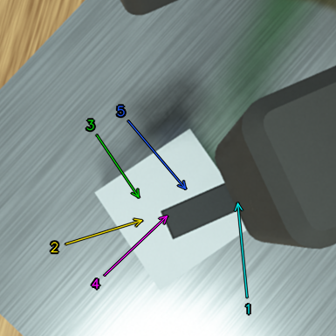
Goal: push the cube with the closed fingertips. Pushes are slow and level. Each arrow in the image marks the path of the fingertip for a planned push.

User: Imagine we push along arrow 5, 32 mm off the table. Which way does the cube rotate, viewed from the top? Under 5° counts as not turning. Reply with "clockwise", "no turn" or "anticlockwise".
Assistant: clockwise
